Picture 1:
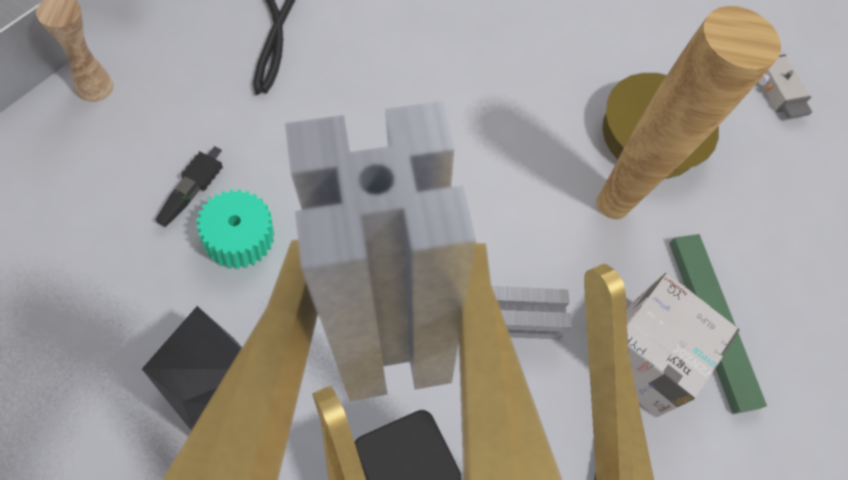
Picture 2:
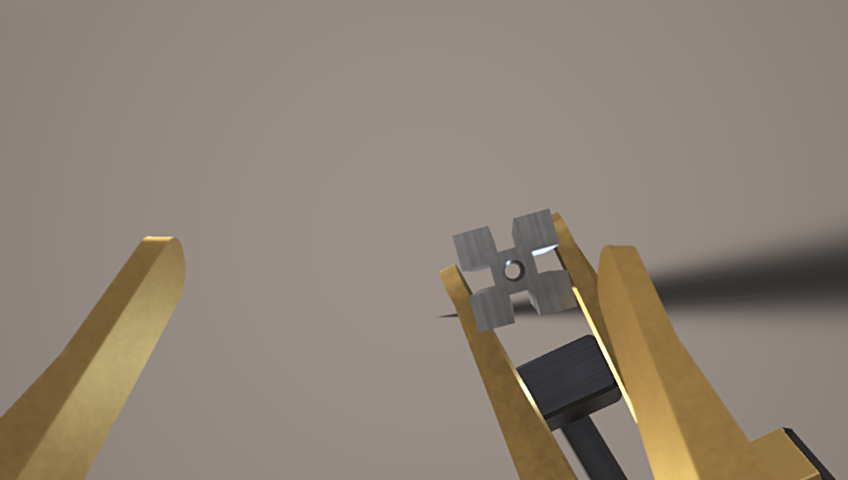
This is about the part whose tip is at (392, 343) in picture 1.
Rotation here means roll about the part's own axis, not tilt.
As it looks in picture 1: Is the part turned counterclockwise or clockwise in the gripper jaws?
Counterclockwise
